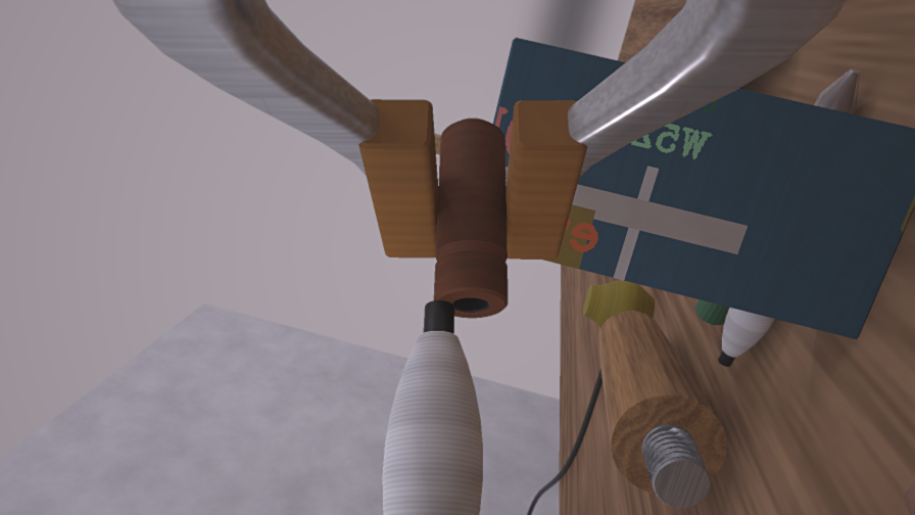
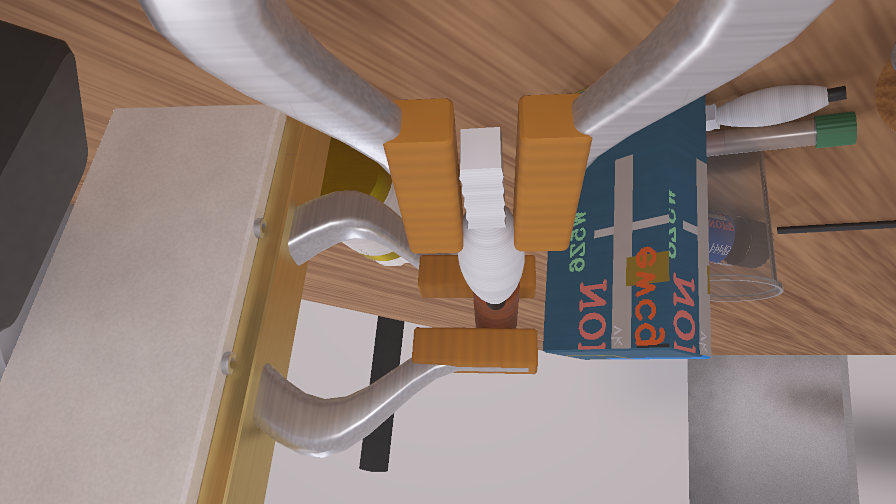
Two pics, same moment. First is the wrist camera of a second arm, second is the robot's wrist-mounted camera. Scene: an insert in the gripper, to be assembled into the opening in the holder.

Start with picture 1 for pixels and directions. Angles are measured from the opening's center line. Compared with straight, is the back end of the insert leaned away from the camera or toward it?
Toward the camera

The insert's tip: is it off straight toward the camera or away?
Away, by 2°.

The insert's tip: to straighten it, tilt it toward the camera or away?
Toward, by 2°.

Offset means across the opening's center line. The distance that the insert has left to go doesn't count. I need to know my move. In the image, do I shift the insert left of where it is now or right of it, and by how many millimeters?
Right of it, 4 mm
